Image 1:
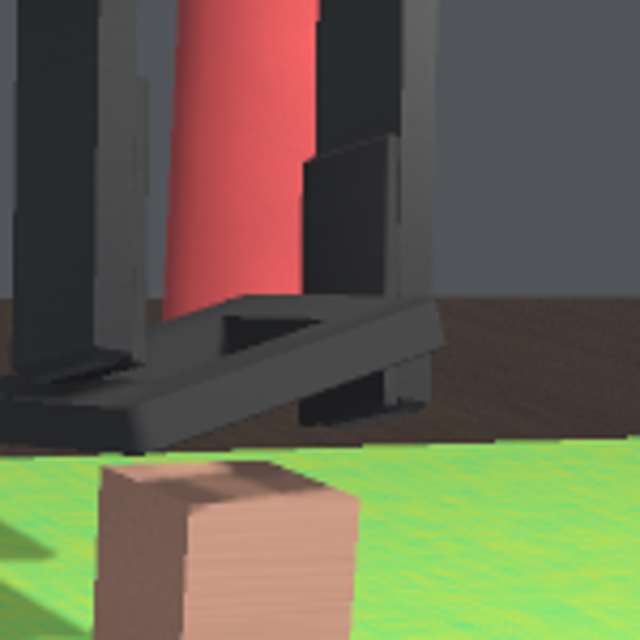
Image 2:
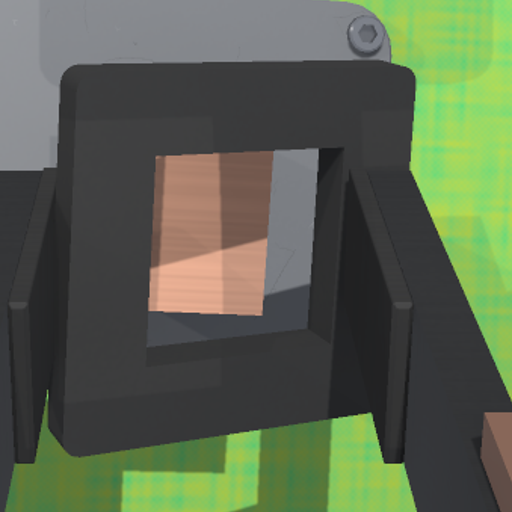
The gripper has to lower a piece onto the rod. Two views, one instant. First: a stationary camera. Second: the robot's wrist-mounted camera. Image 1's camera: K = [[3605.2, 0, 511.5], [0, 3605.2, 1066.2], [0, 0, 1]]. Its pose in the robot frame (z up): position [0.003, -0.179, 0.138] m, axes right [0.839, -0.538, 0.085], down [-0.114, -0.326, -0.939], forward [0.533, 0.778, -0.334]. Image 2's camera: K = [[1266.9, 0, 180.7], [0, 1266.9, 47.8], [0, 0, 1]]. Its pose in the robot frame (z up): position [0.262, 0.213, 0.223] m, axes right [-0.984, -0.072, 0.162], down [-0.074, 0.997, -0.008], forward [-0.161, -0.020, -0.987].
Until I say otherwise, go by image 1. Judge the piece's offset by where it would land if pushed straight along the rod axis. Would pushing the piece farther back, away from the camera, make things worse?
No
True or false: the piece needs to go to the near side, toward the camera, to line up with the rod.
False
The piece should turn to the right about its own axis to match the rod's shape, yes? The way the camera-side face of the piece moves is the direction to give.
no
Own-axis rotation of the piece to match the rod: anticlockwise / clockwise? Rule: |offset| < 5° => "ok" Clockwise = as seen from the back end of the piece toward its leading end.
ok
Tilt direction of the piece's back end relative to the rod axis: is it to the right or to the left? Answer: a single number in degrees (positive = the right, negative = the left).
-17
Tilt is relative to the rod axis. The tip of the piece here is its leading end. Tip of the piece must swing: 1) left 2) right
1
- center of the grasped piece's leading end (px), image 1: (203,393)
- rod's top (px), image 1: (229,481)
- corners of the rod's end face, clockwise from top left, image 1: (100,464), (266,460), (360,497), (189,503)
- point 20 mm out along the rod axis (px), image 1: (238,327)
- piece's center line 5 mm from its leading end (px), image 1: (193,356)
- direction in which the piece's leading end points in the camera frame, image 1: [0.22, 0.91, 0.37]
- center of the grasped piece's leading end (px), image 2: (225,241)
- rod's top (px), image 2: (180,221)
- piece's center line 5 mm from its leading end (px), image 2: (243,251)
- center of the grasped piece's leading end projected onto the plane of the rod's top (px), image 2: (209,229)
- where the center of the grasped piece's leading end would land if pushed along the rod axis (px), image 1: (198,480)
